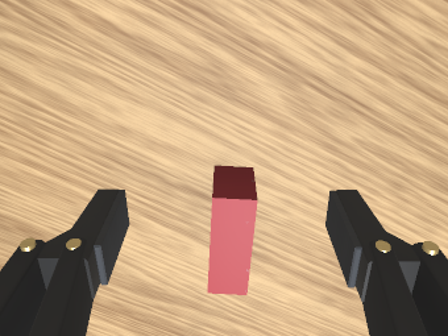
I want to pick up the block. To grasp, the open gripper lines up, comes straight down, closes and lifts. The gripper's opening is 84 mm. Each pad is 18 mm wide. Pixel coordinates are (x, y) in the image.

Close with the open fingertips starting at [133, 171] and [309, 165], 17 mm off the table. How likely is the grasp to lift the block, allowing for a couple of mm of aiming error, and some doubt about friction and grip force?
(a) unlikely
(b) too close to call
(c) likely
b
